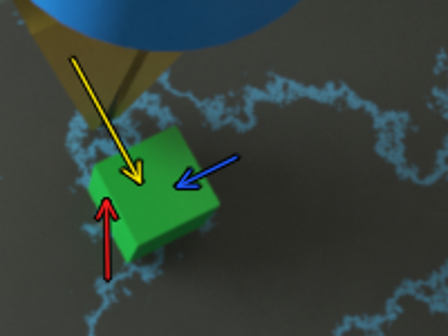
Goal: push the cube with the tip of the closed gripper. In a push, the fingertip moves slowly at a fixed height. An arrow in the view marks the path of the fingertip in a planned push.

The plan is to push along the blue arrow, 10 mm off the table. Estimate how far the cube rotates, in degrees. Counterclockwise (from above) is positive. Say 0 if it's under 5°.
0
